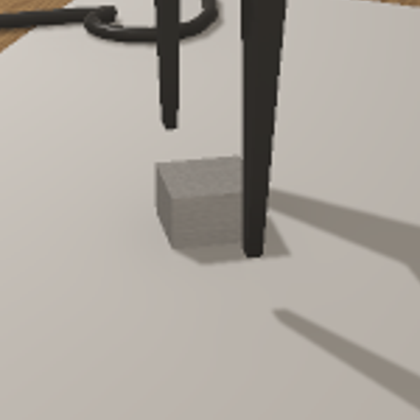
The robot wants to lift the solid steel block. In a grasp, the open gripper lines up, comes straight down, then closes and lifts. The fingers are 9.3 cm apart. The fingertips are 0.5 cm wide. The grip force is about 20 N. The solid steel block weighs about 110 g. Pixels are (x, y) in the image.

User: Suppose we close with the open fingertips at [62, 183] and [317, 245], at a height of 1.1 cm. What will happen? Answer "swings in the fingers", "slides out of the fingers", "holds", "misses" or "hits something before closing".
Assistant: slides out of the fingers
